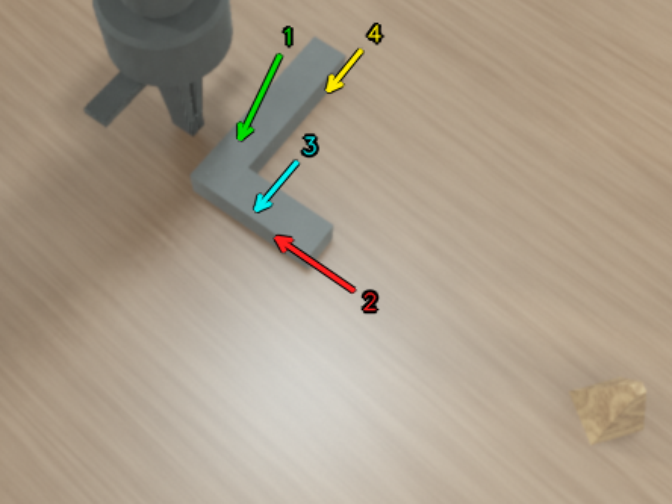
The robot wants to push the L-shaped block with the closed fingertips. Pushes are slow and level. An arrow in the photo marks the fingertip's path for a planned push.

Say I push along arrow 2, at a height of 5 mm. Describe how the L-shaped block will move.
It slides, and turns clockwise by about 15° (seen from above).
